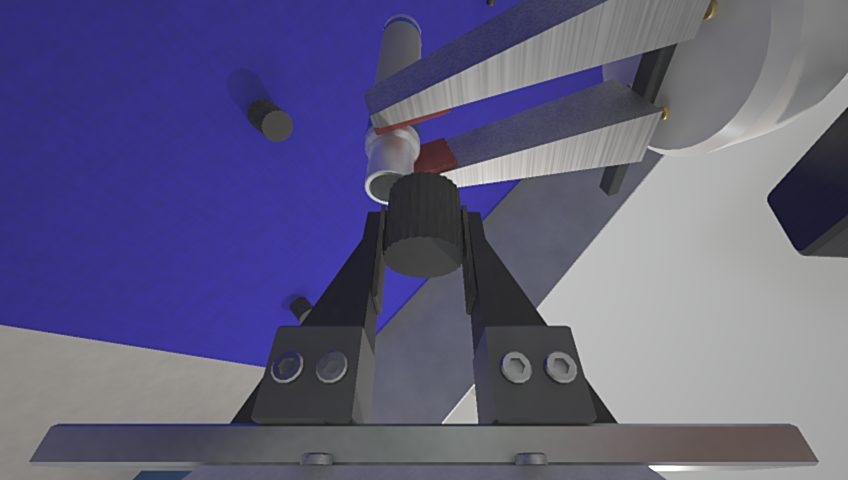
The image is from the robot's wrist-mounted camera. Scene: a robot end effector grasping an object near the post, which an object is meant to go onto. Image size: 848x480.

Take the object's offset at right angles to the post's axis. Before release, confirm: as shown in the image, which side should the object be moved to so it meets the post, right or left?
Left
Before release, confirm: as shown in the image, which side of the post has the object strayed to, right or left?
Right
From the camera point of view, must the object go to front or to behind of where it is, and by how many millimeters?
To behind, 0.9 mm
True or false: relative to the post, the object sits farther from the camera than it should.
False
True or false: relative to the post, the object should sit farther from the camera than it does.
True
